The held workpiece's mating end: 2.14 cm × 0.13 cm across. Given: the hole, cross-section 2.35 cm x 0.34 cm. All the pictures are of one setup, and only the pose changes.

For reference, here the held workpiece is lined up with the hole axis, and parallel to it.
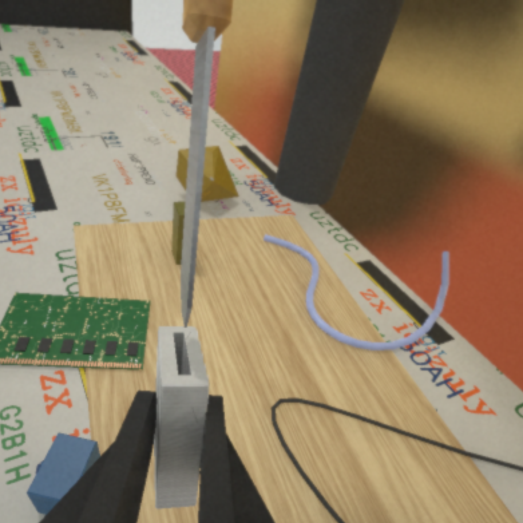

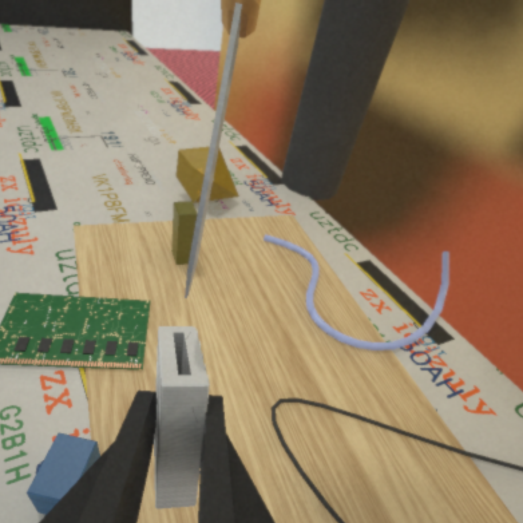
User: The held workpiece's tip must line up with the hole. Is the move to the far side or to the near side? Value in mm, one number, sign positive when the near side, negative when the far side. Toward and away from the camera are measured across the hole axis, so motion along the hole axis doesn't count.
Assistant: 3.5

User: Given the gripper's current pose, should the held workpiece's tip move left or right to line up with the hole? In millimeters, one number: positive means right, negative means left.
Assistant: -0.6

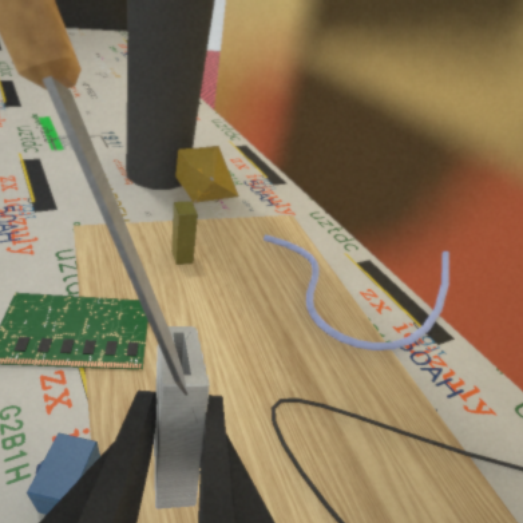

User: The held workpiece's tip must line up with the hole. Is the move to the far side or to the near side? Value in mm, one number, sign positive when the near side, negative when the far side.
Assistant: -18.5

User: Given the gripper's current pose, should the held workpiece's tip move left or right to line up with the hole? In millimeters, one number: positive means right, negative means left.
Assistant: -1.3

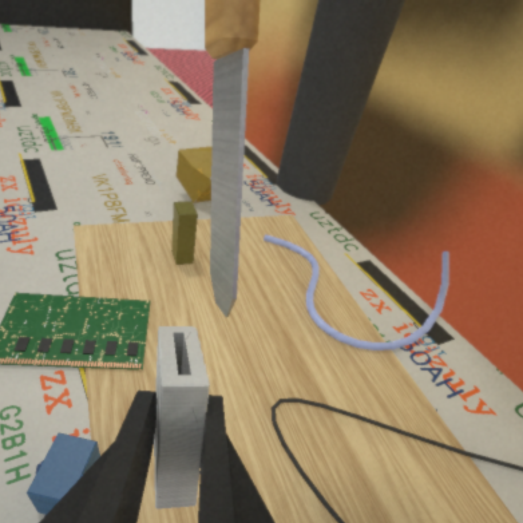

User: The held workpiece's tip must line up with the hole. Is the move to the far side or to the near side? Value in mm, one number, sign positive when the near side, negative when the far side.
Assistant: 10.3

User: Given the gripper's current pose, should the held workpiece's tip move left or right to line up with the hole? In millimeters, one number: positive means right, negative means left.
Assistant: -10.5

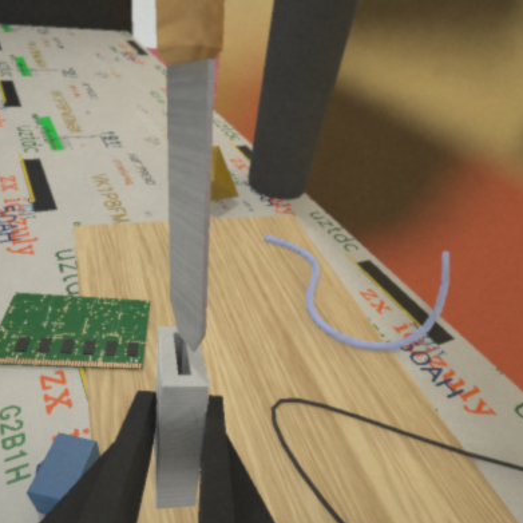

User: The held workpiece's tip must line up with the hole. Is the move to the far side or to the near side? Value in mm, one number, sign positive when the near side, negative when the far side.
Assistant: -3.6

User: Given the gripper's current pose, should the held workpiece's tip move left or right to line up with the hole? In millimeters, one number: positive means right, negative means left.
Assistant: -1.2
